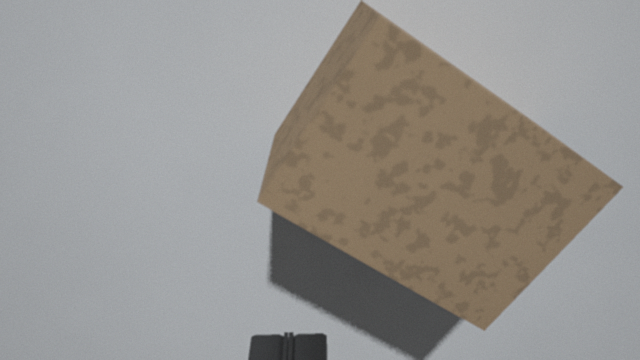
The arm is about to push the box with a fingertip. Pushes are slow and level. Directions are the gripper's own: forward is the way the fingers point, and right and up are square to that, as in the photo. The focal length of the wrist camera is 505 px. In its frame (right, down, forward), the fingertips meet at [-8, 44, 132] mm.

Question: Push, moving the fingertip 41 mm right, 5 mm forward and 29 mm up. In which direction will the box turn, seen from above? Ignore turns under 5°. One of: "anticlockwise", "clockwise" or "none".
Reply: anticlockwise

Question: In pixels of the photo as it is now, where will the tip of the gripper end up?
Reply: [455, 245]

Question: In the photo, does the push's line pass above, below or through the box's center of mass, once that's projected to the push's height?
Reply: Below it

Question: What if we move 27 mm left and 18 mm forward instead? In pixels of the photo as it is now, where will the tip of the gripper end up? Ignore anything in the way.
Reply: [201, 299]

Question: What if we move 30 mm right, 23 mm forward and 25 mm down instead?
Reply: [390, 339]
